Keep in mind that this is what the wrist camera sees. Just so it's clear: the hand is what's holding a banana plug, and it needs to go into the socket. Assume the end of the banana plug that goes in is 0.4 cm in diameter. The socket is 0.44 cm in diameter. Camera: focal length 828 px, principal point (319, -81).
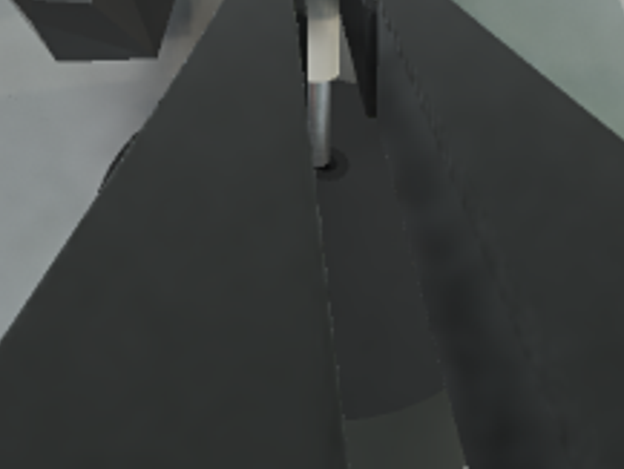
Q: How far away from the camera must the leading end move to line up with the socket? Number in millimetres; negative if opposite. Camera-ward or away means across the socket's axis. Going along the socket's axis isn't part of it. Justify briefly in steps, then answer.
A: Leading end at (318, 162), socket at (325, 163)
Gap along the axis ≈ 2.3 mm
Pushed straight in, it lands at (317, 172)
Its miss has a component of 10.4 px toward the camera
Scale that way ≈ 3.9 px/mm
Offset = 10.4 / 3.9 = 2.7 mm
Answer: 2.7
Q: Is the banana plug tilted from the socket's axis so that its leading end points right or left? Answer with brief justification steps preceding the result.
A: Leading end at (318, 162)
30 mm back along its center line: (317, 9)
If it were straight, that would be at (335, 28)
The difference has a component of 21.5 px left
At about 5.86 px/mm, that's 21.5 / 5.86 = 3.7 mm
Its tail end leans asin(3.7 / 30) = 7° that way, so its leading end points right
Answer: right
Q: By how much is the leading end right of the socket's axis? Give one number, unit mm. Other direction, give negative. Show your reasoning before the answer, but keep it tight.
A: Leading end at (318, 162), socket at (325, 163)
Gap along the axis ≈ 2.3 mm
Pushed straight in, it lands at (317, 172)
Its miss has a component of 7.2 px left
Scale that way ≈ 5.37 px/mm
Offset = 7.2 / 5.37 = 1.3 mm
Answer: -1.3
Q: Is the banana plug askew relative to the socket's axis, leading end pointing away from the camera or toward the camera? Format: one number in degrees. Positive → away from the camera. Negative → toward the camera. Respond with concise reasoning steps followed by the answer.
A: If it were straight, the banana plug would be seen about 46° from end-on
It's seen about 59° from end-on
Its tail end leans 59 - 46 = 13° away from the camera, so its leading end points toward the camera
Answer: -13
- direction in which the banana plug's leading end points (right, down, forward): [0.01, 0.97, 0.25]
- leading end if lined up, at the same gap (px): (327, 153)
